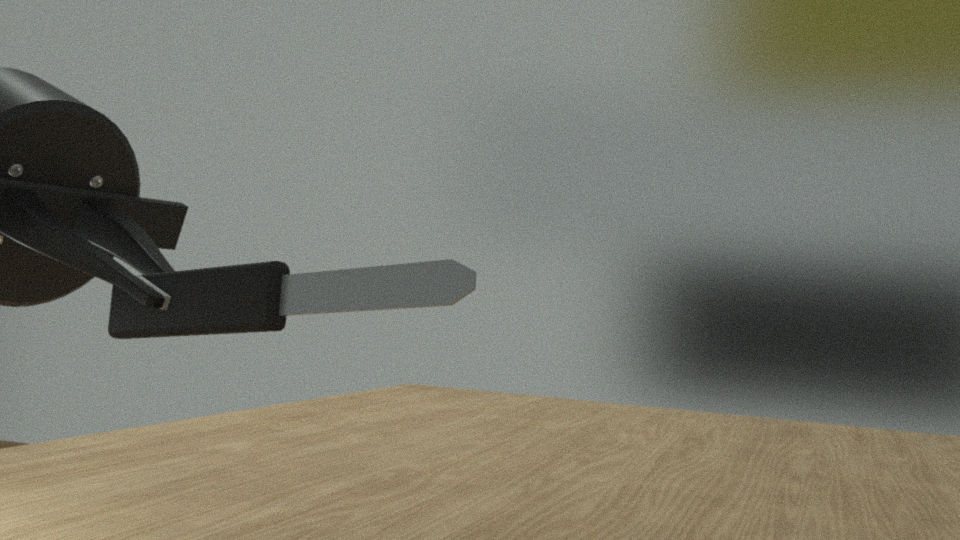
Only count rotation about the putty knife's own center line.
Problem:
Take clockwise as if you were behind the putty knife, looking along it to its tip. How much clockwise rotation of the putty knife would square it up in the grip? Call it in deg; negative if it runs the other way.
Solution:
6
